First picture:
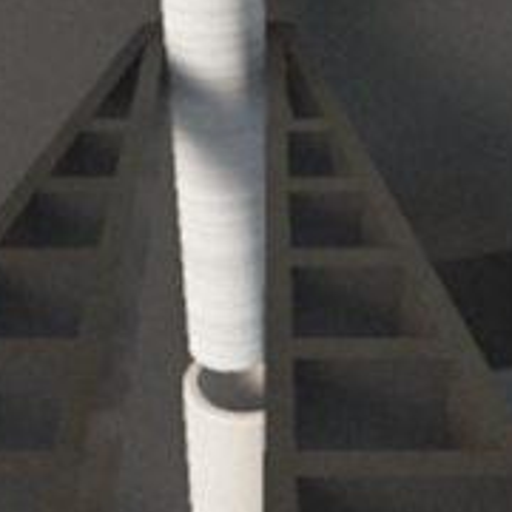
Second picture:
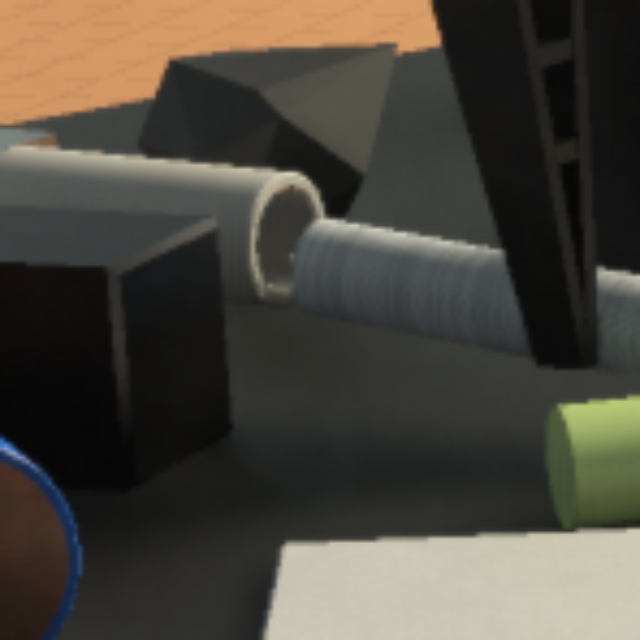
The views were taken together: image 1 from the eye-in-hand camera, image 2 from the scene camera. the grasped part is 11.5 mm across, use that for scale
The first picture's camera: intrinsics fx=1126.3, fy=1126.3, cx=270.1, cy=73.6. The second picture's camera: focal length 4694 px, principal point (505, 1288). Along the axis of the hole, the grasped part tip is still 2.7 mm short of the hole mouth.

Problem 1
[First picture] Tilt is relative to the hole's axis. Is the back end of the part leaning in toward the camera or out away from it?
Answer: away
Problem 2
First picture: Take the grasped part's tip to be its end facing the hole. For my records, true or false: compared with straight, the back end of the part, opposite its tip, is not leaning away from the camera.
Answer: False
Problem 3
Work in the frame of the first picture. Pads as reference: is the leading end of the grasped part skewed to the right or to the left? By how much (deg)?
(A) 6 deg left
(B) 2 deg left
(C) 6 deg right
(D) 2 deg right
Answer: D
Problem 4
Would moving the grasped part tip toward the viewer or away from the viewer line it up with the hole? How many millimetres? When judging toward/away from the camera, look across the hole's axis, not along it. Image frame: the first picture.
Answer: 3 mm toward
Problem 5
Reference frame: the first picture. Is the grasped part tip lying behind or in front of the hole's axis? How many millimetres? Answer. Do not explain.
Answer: 3 mm behind
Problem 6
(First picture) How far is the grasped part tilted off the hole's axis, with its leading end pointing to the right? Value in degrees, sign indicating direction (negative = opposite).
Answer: 1
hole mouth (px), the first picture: (245, 378)
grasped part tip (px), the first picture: (234, 346)
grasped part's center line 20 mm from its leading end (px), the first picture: (226, 213)
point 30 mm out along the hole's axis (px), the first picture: (238, 181)
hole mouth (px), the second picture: (288, 240)
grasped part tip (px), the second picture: (315, 266)
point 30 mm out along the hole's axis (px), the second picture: (495, 262)
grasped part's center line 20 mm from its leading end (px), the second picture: (454, 292)
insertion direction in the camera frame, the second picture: [-0.82, -0.21, 0.53]
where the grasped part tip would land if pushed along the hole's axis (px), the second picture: (297, 264)
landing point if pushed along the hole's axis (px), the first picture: (235, 362)
